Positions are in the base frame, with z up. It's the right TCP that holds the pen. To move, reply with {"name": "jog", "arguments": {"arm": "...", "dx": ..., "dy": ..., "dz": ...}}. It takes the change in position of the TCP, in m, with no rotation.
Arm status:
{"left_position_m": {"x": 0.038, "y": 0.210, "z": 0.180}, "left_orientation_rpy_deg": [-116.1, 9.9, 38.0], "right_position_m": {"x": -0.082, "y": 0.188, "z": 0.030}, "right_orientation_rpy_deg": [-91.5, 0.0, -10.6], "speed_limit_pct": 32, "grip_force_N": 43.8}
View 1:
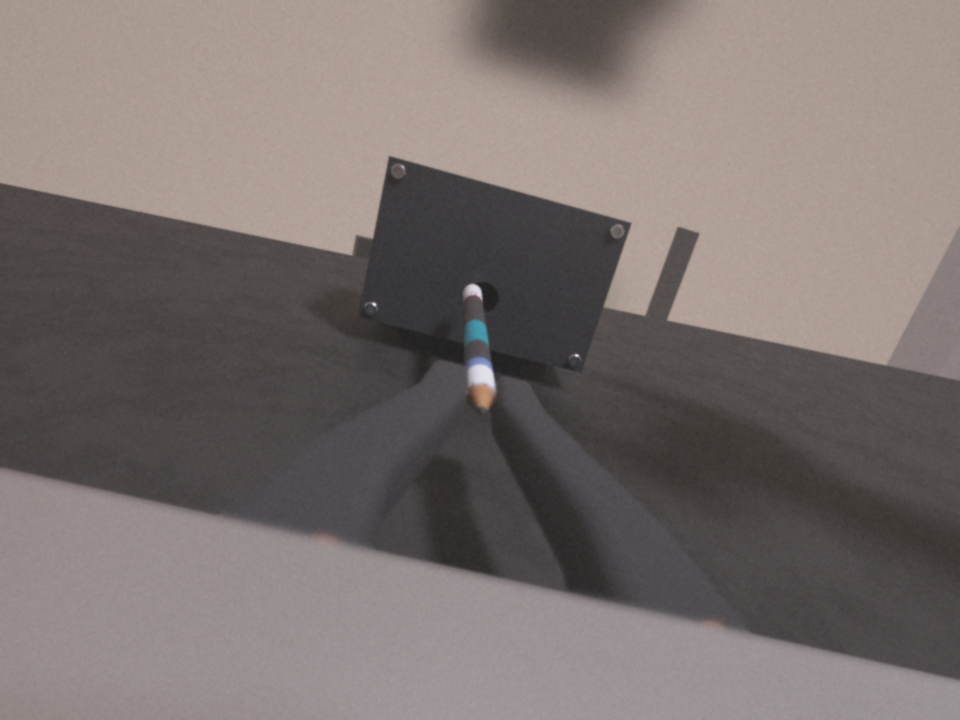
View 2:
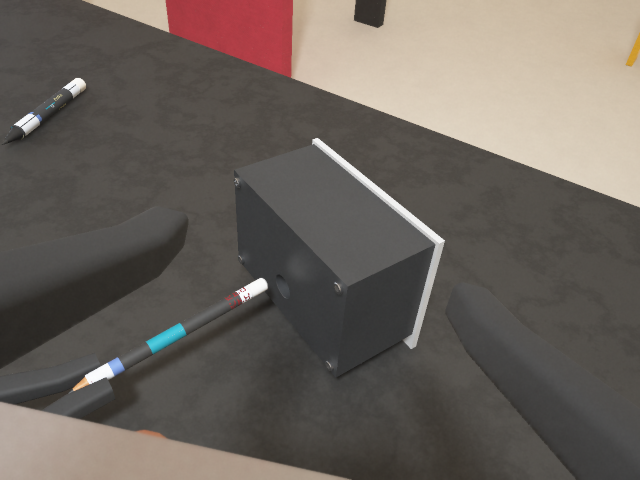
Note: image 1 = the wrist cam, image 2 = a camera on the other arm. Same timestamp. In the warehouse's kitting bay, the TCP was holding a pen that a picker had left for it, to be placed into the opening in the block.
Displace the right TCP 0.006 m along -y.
{"name": "jog", "arguments": {"arm": "right", "dx": 0.000, "dy": -0.006, "dz": 0.000}}

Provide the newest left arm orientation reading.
[-116.1, 9.9, 38.0]
